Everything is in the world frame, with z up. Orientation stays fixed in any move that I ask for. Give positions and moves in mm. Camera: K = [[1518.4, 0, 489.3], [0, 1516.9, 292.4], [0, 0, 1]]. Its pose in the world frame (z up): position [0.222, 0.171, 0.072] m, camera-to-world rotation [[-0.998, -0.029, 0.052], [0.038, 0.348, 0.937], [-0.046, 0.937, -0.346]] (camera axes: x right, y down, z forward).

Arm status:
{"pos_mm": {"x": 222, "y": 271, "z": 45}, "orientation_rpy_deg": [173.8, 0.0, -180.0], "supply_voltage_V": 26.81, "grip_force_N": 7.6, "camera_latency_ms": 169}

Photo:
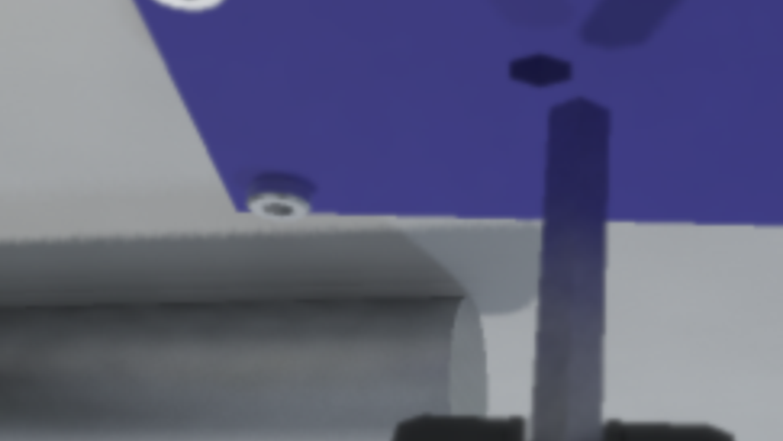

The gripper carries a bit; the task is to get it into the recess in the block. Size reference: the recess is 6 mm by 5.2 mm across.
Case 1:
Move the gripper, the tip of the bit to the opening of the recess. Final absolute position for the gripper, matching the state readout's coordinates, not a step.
{"x": 225, "y": 272, "z": 40}
